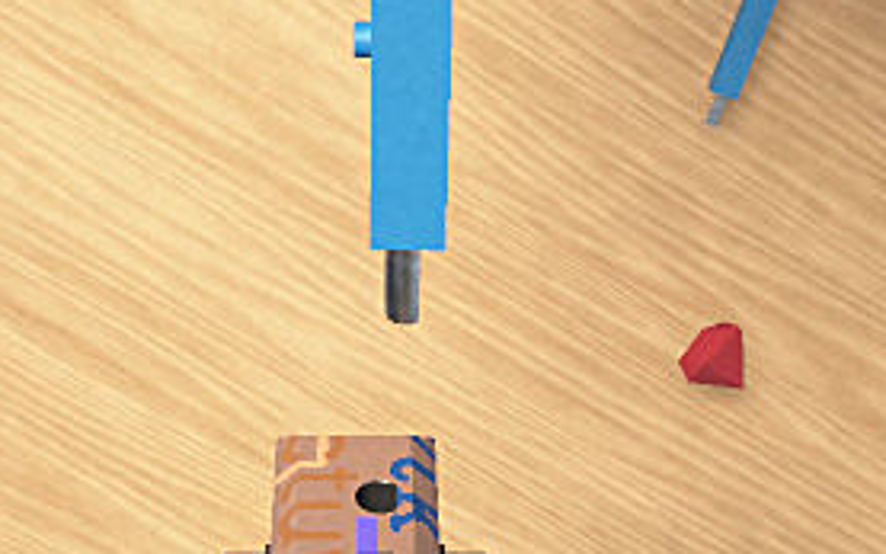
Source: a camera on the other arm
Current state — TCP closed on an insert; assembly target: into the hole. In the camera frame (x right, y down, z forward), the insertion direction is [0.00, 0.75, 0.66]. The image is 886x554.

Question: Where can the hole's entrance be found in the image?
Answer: (379, 496)

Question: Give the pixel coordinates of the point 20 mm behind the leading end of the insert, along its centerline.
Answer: (409, 89)

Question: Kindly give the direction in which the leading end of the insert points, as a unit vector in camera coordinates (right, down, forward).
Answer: [0.00, 0.83, 0.55]

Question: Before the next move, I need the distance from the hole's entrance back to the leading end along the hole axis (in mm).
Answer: 19.5 mm

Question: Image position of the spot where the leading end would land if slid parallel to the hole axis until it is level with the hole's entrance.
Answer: (402, 488)

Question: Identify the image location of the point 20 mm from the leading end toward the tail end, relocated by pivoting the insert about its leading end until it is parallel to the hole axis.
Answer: (410, 105)

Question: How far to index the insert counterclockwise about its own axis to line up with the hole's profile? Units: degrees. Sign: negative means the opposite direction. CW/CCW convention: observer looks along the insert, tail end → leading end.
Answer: 0

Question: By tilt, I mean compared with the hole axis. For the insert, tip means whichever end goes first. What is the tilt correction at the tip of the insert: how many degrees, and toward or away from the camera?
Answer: 8° away from the camera

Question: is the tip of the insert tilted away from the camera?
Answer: no

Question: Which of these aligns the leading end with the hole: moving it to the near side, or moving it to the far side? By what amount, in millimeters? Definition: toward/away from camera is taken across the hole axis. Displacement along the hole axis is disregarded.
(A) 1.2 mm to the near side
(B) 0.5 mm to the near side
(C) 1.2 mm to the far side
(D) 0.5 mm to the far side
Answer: A

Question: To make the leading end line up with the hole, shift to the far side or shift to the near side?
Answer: near side
